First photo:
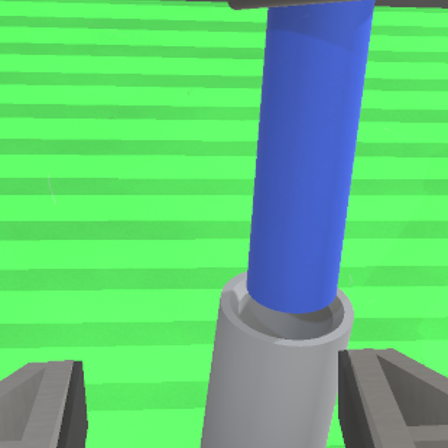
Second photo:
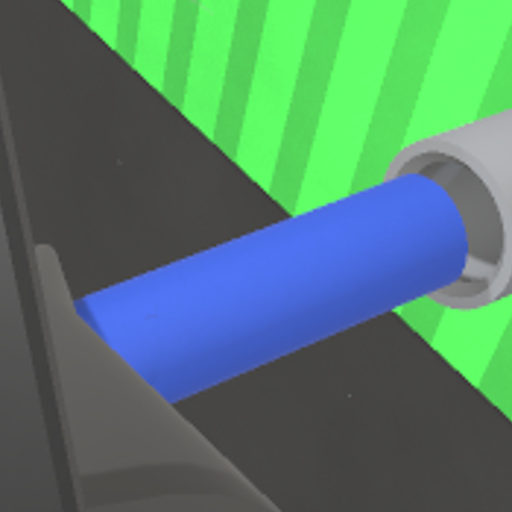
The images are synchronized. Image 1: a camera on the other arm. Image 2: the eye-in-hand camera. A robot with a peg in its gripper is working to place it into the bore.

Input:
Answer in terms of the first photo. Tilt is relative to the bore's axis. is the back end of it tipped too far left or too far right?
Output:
left

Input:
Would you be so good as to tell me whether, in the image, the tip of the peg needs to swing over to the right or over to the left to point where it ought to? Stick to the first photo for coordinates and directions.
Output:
It needs to swing 3° over to the left.

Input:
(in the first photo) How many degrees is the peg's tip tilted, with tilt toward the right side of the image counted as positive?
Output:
3°
